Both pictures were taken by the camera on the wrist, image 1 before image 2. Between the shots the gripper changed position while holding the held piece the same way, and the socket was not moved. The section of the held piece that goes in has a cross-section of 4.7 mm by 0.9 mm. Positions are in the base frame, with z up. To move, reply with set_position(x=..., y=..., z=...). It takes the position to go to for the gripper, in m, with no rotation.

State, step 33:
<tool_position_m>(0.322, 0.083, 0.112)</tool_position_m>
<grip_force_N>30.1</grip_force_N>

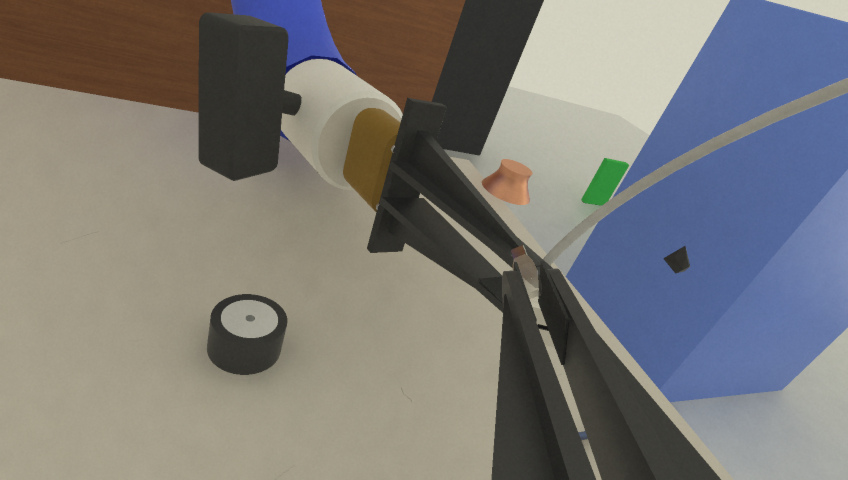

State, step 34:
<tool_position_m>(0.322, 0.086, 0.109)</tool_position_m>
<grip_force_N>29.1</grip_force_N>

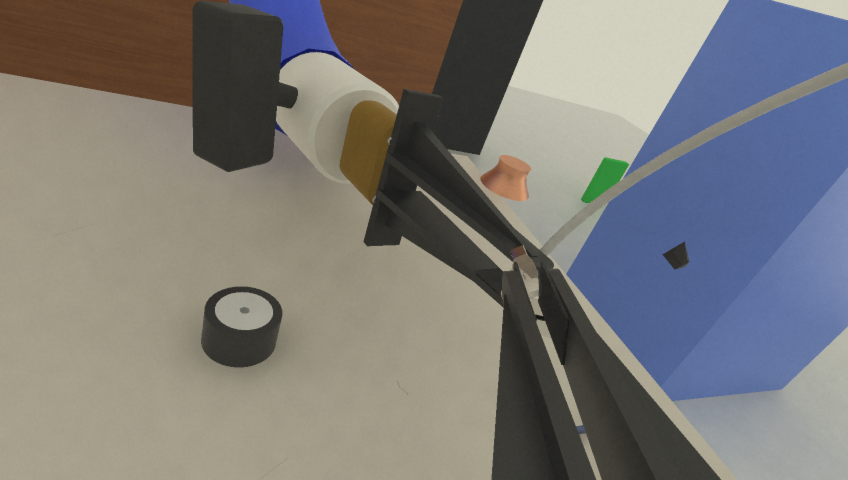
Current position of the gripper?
(0.322, 0.086, 0.109)
